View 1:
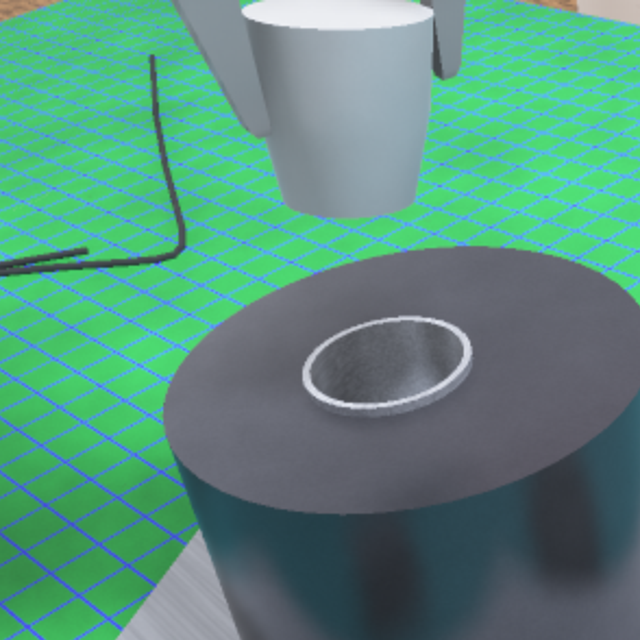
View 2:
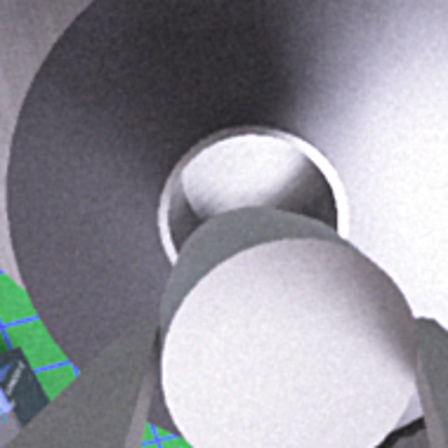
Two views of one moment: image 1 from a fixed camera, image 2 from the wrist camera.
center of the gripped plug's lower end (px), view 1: (349, 197)
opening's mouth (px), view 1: (386, 360)
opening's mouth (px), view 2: (253, 220)
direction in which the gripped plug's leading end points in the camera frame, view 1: [-0.03, 0.86, 0.51]
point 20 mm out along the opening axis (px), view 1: (367, 272)
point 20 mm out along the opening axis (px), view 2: (251, 257)
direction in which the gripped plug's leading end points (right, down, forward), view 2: [-0.18, -0.33, 0.92]
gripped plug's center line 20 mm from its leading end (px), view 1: (343, 88)
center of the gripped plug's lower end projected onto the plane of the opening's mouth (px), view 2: (255, 215)

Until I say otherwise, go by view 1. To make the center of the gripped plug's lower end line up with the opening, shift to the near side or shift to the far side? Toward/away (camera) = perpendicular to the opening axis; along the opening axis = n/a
near side
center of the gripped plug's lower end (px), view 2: (250, 284)
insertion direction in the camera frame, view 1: [0.10, 0.78, 0.62]
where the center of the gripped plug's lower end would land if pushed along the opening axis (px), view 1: (385, 357)

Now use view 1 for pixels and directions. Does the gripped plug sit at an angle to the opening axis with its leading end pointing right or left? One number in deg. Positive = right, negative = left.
-9

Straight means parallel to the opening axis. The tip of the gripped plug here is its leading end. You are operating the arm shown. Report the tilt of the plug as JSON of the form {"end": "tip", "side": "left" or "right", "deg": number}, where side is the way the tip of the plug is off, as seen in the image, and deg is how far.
{"end": "tip", "side": "left", "deg": 9}

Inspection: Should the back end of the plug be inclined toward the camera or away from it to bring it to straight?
The back end should be inclined 6° toward the camera.

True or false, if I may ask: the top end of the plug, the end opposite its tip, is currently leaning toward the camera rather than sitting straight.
False
